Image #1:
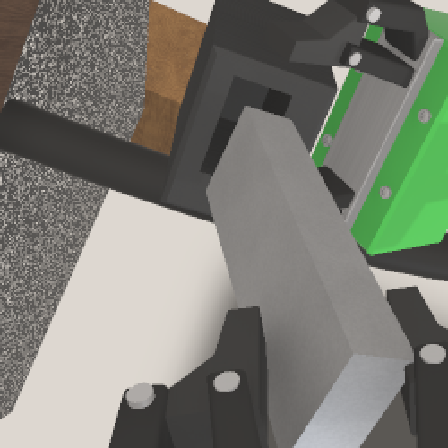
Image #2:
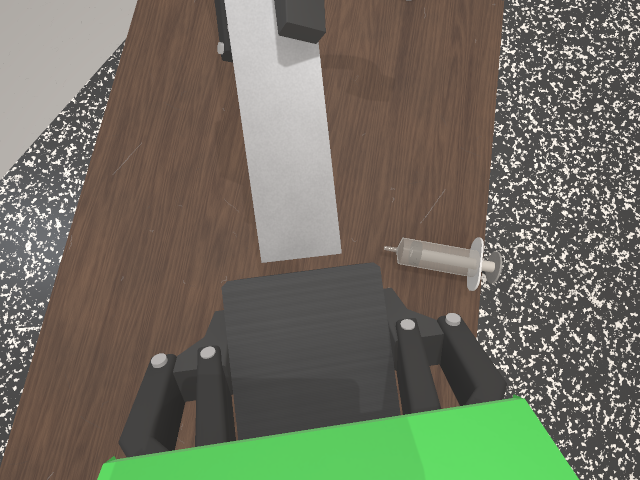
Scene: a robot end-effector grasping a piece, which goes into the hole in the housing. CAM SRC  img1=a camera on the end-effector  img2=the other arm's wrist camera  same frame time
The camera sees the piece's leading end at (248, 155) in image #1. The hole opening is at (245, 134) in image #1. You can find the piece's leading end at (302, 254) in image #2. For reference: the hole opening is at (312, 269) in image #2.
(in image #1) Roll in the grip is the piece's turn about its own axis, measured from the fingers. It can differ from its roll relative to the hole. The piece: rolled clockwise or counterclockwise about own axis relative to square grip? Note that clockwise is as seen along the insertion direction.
clockwise
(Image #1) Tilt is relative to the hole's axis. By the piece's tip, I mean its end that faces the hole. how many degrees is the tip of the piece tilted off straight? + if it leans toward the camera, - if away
+4.1°
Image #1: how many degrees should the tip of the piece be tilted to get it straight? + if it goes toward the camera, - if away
-4.1°
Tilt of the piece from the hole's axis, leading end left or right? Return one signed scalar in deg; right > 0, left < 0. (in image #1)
-11.5
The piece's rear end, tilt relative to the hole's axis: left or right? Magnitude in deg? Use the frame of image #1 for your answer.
right, 11.5°
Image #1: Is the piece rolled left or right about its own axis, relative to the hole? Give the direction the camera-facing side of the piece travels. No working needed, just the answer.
right
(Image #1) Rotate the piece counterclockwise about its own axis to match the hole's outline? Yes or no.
yes
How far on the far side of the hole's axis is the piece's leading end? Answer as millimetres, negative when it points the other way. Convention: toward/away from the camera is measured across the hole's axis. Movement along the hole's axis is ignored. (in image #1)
3.8
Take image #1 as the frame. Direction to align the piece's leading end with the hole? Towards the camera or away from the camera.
towards
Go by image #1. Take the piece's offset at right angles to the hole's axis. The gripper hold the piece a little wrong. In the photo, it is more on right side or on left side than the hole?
Right side
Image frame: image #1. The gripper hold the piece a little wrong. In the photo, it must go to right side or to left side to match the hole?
Left side
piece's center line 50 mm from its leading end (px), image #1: (291, 265)
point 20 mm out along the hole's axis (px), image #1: (244, 166)
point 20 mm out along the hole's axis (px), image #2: (306, 219)
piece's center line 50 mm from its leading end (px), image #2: (285, 121)
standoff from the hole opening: 6.4 mm
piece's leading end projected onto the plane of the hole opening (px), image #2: (304, 271)
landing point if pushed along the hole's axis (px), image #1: (248, 146)
